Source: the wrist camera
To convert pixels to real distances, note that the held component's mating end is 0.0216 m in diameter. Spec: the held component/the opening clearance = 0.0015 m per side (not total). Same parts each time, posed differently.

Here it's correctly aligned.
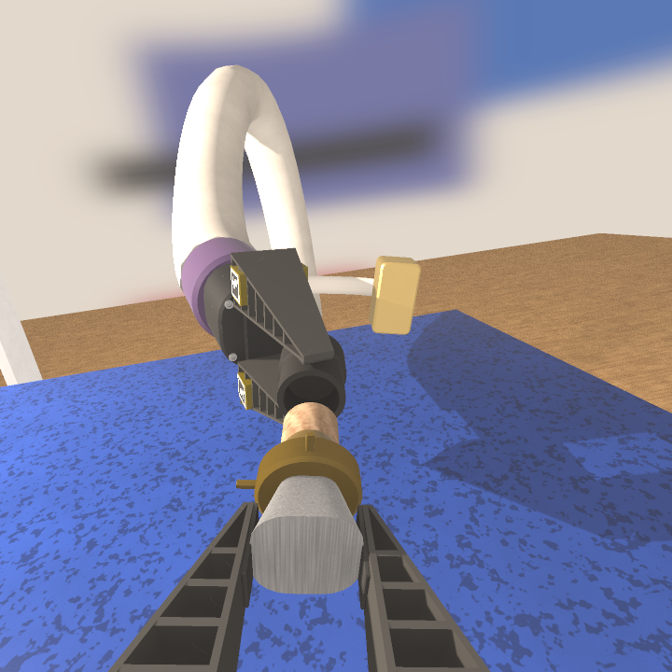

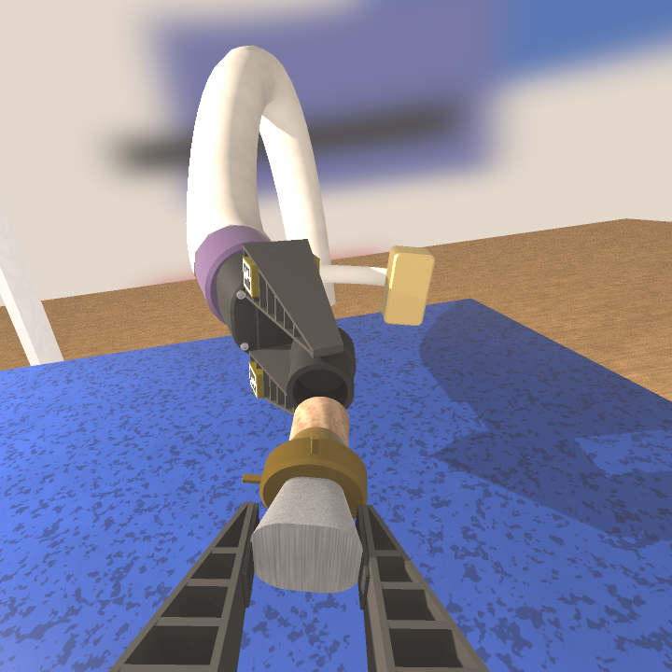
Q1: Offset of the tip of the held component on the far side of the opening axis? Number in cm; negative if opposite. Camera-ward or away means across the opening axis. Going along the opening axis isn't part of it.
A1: -0.28

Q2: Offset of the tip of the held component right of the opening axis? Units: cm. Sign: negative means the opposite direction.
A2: 0.11

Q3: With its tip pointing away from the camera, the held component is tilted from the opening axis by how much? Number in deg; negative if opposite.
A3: -3
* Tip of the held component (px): x=321, y=416
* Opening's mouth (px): x=320, y=392

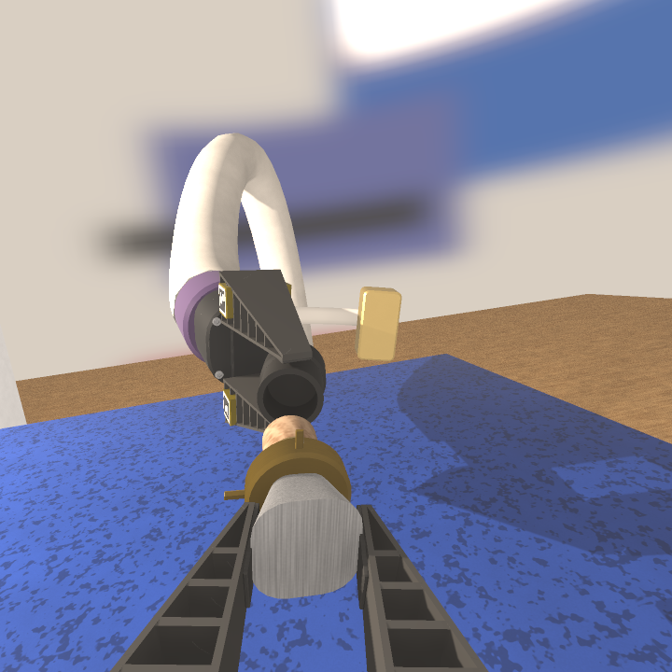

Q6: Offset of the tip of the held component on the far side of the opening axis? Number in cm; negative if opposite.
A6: 0.68

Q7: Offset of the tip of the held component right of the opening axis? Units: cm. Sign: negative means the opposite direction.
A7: 0.17

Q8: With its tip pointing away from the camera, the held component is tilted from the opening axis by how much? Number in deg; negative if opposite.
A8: 2
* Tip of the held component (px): x=289, y=438
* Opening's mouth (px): x=290, y=399

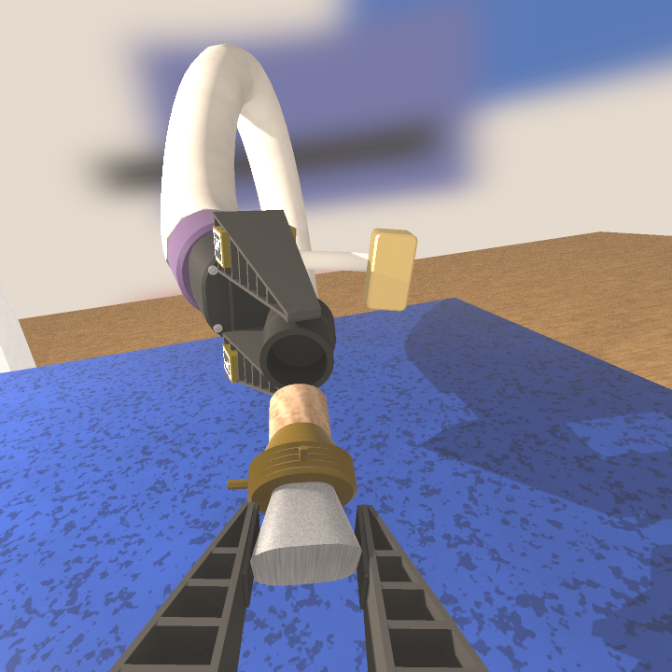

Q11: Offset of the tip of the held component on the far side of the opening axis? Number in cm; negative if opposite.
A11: 0.83

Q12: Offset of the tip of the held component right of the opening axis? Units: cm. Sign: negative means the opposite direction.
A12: 0.20

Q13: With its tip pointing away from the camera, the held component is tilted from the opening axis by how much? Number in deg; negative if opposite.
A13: -17
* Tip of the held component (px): x=298, y=401
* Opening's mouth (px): x=296, y=362

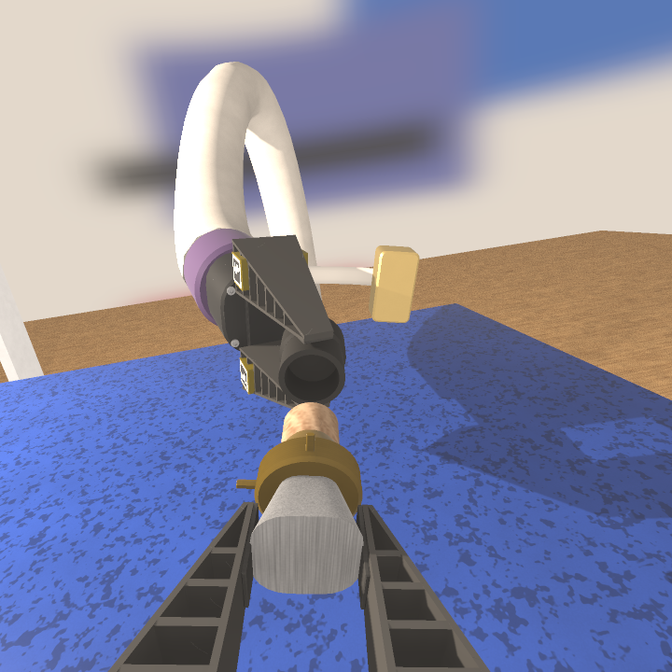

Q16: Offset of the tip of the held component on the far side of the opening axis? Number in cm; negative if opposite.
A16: 0.56

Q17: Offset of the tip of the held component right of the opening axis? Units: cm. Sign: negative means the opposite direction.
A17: 0.03

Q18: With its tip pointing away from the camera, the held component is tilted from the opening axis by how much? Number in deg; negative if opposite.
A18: 0
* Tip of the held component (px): x=311, y=423
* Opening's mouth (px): x=311, y=378

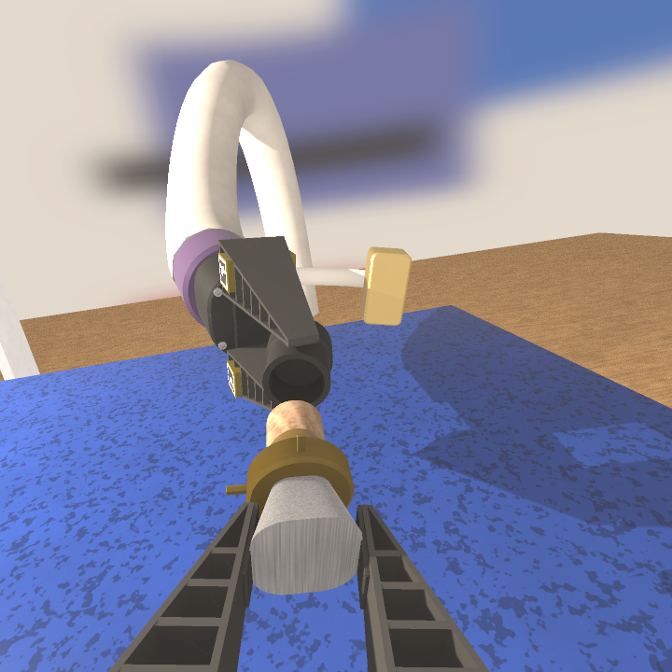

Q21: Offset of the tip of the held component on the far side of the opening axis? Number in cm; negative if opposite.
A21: 0.43

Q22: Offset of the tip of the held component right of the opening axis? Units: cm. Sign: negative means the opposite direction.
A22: 0.04

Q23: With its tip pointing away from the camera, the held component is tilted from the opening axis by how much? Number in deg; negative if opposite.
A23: -1
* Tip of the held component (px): x=294, y=421
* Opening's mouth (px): x=296, y=383

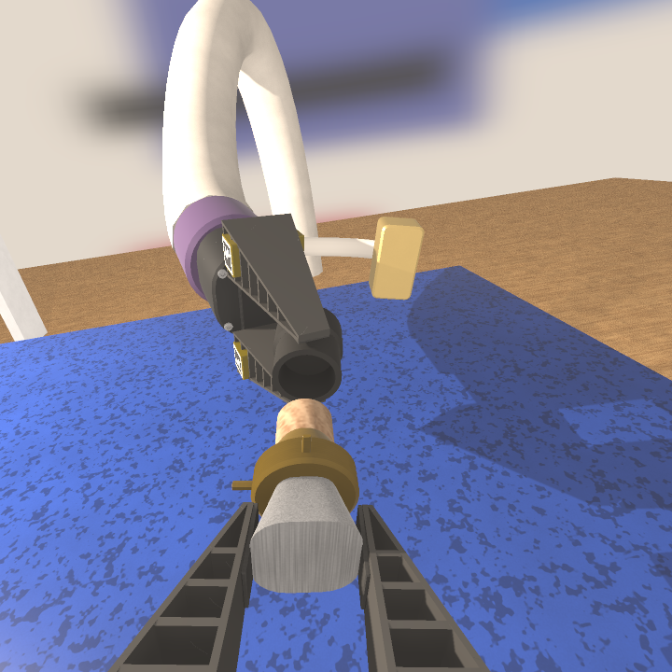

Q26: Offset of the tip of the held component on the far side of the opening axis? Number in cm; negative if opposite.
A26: 0.49

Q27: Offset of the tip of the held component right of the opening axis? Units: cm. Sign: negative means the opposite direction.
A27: -0.01

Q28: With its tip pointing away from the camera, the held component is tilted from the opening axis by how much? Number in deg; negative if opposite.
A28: 5
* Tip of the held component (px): x=304, y=419
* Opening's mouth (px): x=306, y=377

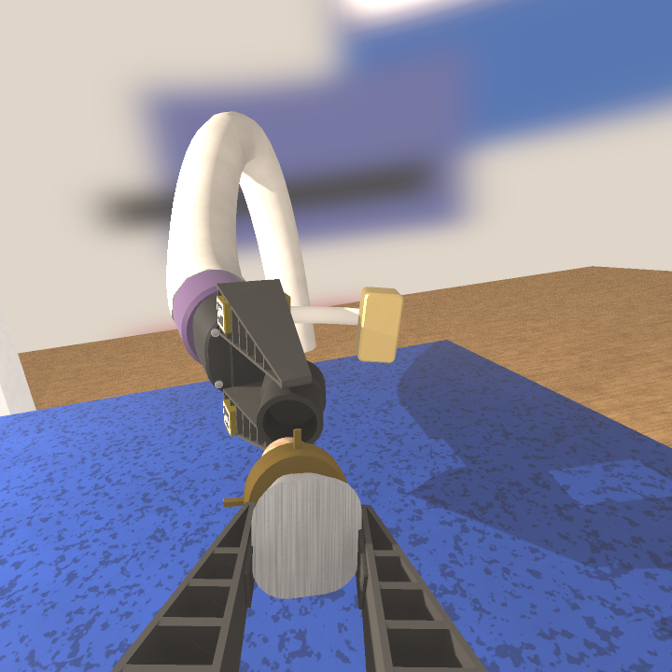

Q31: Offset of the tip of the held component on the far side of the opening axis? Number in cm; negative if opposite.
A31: 0.61

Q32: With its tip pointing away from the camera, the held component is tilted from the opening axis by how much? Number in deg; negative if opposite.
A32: 20
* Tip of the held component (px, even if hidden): x=286, y=462
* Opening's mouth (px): x=289, y=423
